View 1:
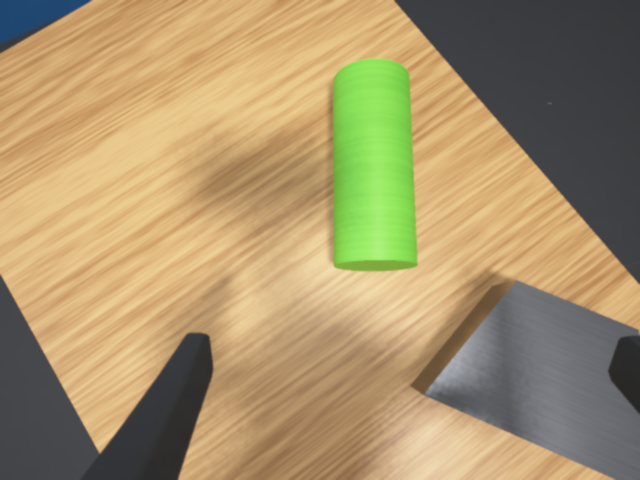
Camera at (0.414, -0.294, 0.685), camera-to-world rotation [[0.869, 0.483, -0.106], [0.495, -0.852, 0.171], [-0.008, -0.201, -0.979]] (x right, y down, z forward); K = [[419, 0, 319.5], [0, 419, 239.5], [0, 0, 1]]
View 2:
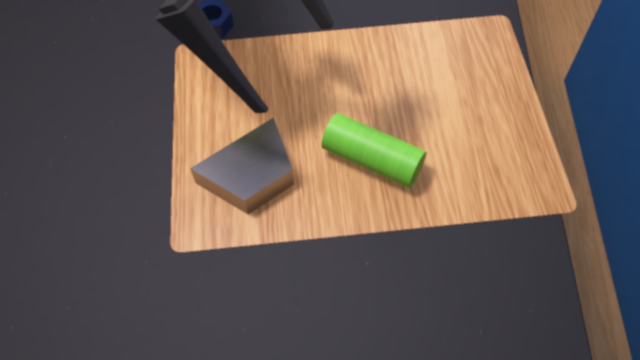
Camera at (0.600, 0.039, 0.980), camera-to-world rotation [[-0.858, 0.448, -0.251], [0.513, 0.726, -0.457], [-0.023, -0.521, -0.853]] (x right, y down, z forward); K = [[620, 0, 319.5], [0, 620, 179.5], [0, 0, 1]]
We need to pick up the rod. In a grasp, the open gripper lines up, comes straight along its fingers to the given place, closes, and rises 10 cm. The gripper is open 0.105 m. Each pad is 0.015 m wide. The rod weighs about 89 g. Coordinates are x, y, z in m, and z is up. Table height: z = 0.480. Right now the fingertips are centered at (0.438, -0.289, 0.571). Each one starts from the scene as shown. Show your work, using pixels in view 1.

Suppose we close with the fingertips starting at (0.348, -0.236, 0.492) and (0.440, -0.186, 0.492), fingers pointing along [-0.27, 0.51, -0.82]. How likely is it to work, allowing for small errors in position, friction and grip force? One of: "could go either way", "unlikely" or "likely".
Open fingertips: (264, 151) and (479, 155)
Their height above the table: 0.012 m
Way in: clear.
The fingers overlap it by 0.036 m from their tips.
Width at the pads: 0.037 m
Once gripped, the pads press on it head-on.
Weight: about 89 g
Center of mass: (372, 169)
The pads can hold that.
Answer: likely

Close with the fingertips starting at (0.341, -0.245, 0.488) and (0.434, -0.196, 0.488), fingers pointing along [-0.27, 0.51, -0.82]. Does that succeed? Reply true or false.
Open fingertips: (244, 163) and (456, 168)
Their height above the table: 0.008 m
Way in: clear.
The fingers overlap it by 0.040 m from their tips.
Width at the pads: 0.036 m
Once gripped, the pads press on it head-on.
Weight: about 89 g
Center of mass: (372, 169)
The pads can hold that.
Answer: true

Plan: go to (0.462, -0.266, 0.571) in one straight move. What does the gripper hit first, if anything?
Path of the gripper's tip: (411, 354) to (532, 322)
Height above the table: 0.091 m to 0.091 m
Nothing is in the way.
Answer: Nothing
